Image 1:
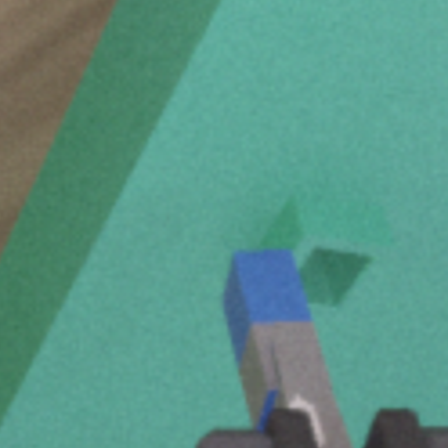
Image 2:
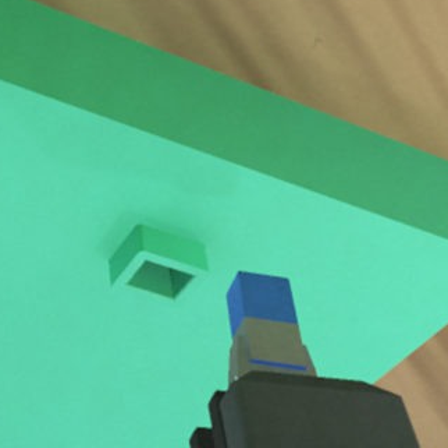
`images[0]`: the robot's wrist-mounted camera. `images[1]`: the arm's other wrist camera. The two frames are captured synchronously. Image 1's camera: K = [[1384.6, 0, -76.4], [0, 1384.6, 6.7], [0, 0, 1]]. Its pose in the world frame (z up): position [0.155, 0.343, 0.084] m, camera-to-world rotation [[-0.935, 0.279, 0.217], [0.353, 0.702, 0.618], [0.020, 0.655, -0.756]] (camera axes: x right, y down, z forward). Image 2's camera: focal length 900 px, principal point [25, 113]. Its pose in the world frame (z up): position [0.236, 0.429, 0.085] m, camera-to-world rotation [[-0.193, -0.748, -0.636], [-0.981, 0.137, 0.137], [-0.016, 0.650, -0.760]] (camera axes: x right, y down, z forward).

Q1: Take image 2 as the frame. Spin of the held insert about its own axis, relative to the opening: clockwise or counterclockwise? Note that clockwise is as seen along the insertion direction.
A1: counterclockwise

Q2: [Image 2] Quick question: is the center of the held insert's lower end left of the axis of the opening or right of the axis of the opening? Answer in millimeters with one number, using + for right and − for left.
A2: 10.1

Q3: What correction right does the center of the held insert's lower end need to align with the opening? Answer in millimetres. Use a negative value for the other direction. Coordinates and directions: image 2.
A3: -10.1

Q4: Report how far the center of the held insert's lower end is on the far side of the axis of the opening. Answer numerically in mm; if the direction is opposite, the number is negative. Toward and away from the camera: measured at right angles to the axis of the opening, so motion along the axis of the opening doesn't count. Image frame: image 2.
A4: -3.9

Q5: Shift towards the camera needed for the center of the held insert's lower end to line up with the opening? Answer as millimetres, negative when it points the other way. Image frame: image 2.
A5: -3.9

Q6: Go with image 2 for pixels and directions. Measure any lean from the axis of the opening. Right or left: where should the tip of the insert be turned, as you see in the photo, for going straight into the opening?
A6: left

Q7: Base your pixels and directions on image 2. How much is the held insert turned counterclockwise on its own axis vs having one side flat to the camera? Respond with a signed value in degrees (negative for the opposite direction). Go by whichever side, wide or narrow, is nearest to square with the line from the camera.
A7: -25
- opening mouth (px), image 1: [326, 279]
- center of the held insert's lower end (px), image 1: [255, 273]
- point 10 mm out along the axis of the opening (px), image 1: [361, 396]
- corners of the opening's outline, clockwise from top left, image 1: [315, 249], [373, 258], [336, 308], [279, 300]
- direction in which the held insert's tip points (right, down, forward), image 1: [-0.05, -0.68, 0.73]
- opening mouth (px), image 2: [159, 281]
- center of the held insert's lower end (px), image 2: [256, 285]
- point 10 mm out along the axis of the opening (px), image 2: [169, 357]
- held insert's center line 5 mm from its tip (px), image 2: [263, 325]
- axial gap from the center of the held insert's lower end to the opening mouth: 5.4 mm
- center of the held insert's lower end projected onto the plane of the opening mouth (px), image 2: [247, 245]
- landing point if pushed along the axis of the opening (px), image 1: [239, 212]
